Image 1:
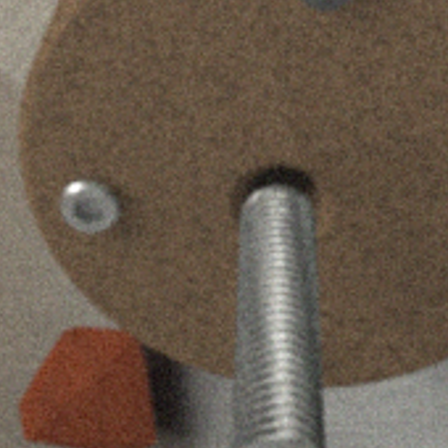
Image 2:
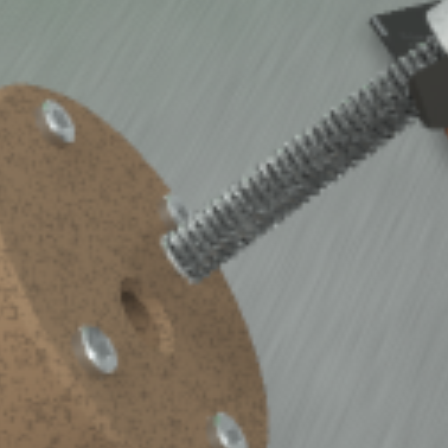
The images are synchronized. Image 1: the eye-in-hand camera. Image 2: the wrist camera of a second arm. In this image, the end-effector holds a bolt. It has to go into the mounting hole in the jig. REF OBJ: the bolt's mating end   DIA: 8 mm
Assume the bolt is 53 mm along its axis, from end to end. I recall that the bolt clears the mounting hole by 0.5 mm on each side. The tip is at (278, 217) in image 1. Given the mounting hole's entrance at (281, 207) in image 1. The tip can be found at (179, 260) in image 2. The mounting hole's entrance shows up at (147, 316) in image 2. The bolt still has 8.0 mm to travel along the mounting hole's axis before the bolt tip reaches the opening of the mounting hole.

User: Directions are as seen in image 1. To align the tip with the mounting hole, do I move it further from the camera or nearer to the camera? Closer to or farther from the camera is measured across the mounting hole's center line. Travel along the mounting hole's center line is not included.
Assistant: Further
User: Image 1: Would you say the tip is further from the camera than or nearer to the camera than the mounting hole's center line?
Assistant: Nearer
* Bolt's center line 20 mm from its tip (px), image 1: (278, 323)
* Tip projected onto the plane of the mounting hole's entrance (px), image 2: (131, 289)
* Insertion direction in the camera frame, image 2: [-0.78, 0.52, 0.35]
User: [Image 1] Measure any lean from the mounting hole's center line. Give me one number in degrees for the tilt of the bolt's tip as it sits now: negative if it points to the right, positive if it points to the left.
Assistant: +3°
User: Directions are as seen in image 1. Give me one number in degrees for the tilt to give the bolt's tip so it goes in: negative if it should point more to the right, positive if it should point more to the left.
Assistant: -3°
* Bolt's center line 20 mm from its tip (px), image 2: (298, 171)
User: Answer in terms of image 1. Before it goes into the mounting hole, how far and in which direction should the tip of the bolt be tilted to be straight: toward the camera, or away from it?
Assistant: 5° toward the camera
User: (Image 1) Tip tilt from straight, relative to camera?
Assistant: 5° away from the camera.
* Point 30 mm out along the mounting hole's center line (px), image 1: (263, 387)
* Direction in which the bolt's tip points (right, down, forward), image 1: [0.00, -0.35, 0.94]
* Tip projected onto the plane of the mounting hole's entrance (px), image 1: (282, 176)
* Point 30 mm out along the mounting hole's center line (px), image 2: (333, 205)
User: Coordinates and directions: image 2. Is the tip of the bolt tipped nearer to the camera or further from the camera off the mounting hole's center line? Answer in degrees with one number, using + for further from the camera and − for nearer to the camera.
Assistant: -3
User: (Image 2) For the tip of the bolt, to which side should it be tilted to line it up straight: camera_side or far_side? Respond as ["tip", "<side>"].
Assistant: ["tip", "far_side"]
